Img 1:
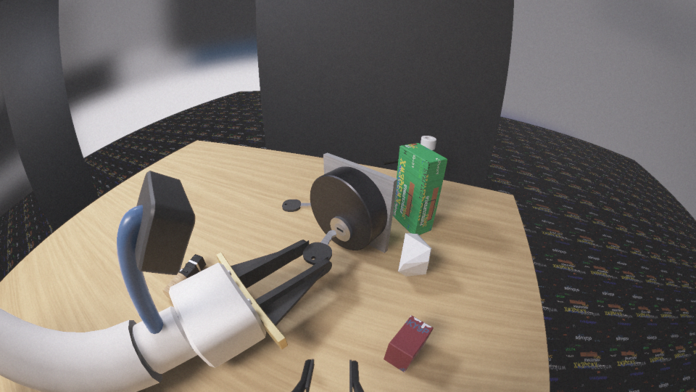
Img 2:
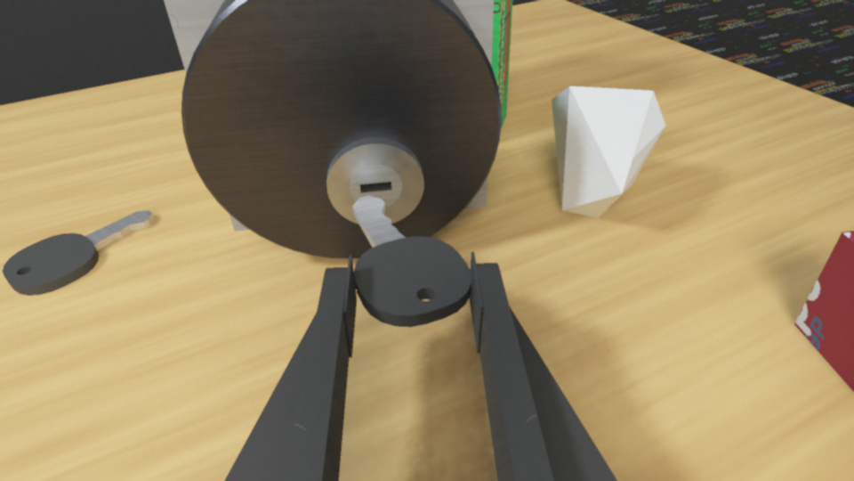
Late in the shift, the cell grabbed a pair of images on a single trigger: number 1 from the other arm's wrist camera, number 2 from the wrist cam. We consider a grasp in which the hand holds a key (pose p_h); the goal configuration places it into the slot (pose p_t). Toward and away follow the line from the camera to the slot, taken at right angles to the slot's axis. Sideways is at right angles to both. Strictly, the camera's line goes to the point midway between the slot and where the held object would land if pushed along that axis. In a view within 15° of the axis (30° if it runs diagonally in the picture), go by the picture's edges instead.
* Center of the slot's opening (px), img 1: (339,229)
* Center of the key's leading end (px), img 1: (334,231)
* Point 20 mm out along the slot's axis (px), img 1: (325,239)
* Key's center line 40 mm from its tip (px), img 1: (314,258)
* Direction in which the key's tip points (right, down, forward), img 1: [0.41, -0.51, 0.76]
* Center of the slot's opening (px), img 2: (376,187)
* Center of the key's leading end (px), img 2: (364,200)
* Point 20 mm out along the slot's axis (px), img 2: (380,230)
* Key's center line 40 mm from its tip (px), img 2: (423,296)
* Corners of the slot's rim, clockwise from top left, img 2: (359,184), (391,181), (392,189), (360,192)
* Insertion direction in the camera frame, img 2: [-0.12, -0.61, 0.79]
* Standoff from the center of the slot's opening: 4.6 mm
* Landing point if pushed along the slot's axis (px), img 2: (363,191)
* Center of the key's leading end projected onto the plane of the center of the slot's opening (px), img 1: (337,229)
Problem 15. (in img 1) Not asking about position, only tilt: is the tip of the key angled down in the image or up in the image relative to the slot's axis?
Up
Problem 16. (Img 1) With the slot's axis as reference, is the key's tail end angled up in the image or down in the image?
Down
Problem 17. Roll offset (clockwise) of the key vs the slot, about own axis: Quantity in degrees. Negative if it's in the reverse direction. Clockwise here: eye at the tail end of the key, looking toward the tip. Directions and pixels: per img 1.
2
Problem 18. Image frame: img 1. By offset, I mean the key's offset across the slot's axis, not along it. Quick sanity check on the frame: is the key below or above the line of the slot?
Above
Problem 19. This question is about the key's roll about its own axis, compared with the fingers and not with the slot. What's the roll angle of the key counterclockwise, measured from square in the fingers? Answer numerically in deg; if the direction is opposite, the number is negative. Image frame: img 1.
0
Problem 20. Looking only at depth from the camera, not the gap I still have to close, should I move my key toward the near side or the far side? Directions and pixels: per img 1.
Toward the near side.
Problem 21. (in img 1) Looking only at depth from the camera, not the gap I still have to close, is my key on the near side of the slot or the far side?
It's on the far side.
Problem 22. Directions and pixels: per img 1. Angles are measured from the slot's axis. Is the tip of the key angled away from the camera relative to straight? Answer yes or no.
yes
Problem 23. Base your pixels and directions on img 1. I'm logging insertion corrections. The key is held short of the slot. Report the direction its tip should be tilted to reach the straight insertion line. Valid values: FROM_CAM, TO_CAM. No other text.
TO_CAM
